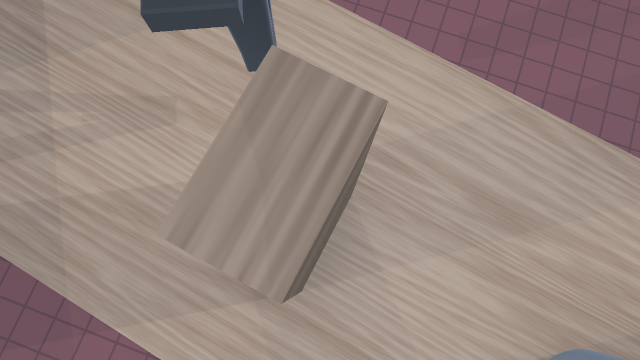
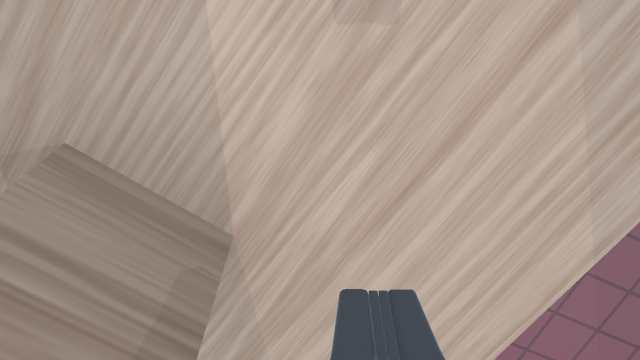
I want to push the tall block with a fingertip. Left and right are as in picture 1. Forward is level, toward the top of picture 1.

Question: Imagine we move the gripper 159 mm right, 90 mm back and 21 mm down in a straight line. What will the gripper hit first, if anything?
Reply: Nothing
